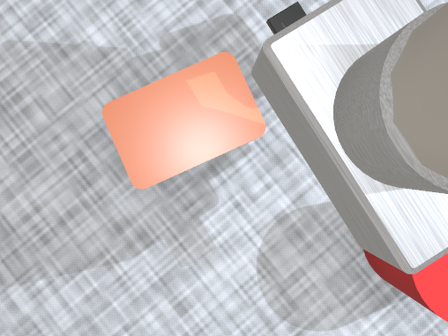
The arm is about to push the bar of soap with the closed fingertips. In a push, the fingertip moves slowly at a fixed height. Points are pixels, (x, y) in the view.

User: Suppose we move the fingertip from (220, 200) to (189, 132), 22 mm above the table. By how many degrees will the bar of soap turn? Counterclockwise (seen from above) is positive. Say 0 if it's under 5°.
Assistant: 0
